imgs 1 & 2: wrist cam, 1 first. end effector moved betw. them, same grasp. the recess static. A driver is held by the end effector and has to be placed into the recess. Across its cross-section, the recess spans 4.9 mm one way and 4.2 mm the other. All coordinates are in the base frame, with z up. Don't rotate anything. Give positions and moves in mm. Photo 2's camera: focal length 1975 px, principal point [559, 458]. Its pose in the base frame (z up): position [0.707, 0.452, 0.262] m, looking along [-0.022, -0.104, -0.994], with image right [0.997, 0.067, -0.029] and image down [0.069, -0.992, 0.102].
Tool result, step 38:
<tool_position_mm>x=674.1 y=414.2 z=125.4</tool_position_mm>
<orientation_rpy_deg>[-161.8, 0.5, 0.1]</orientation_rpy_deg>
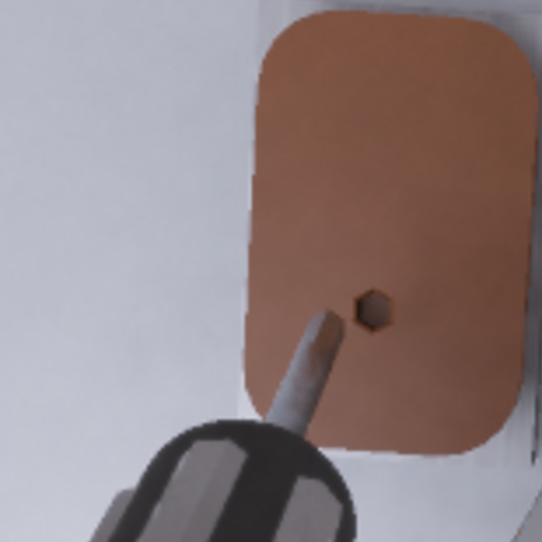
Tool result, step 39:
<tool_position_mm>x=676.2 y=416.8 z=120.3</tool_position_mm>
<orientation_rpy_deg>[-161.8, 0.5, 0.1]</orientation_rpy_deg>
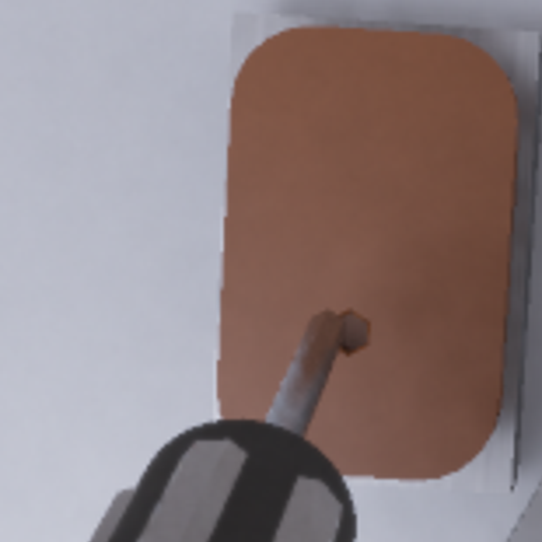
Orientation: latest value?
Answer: [-161.8, 0.5, 0.1]
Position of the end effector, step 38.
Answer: x=674.1 y=414.2 z=125.4
